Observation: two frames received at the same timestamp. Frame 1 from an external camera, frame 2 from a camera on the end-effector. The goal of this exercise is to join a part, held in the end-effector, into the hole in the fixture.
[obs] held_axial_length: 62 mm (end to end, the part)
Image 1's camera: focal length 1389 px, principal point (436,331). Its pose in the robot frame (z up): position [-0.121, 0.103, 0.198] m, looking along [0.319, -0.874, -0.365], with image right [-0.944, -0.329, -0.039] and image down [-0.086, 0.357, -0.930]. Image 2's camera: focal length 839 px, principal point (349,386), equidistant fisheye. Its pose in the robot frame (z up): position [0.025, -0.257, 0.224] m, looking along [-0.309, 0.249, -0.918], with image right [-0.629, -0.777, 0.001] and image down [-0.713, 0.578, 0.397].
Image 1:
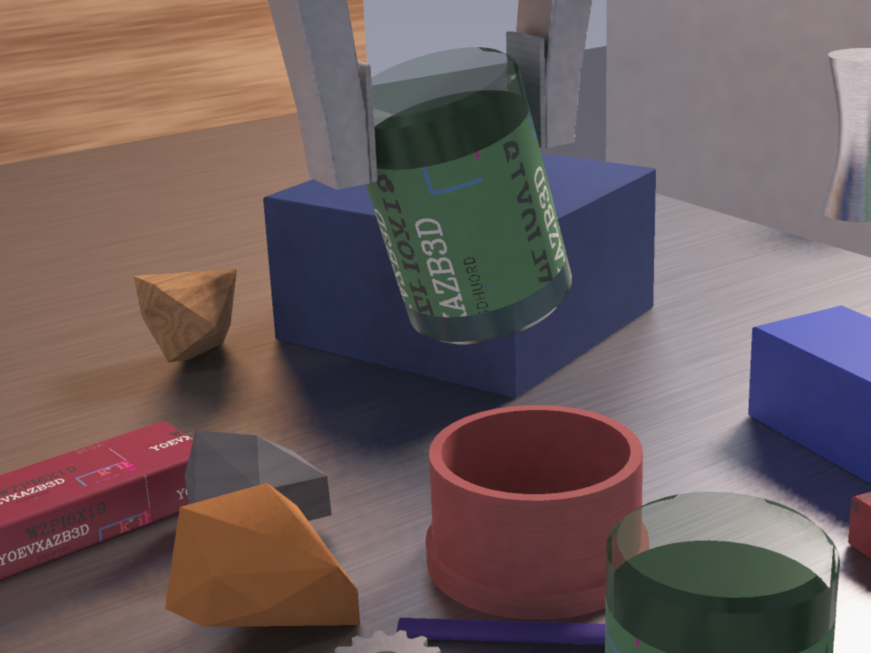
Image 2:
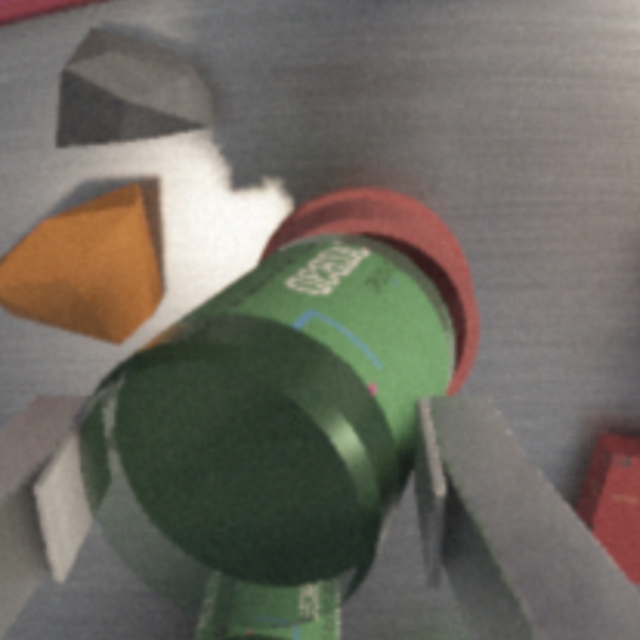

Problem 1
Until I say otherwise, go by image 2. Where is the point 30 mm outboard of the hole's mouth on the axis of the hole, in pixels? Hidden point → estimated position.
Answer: (365,382)
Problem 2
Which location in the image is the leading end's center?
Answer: (344,341)
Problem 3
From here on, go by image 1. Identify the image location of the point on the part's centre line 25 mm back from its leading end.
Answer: (467,218)
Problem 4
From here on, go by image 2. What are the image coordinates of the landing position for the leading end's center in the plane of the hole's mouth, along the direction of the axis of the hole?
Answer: (345,283)
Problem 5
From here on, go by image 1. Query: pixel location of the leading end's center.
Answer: (491,302)
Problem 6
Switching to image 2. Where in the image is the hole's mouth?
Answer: (363,333)
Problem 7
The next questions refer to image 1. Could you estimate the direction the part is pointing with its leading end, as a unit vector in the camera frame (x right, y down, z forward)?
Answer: [0.26, 0.84, 0.48]
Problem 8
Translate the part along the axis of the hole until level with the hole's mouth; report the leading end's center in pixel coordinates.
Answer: (495,437)
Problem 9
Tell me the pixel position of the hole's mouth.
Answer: (535,449)
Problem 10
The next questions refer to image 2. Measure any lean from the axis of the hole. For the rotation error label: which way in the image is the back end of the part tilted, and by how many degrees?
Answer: Left, 15°
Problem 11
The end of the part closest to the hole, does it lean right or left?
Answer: It leans right.
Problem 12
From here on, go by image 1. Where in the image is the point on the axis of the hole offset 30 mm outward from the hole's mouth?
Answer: (533,344)
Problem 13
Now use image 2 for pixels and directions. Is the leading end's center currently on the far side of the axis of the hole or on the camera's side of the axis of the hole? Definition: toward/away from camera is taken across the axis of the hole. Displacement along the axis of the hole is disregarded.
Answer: camera's side
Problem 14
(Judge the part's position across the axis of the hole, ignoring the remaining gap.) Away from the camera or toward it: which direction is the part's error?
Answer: Toward the camera.
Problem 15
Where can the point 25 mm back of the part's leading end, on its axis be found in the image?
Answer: (304,391)
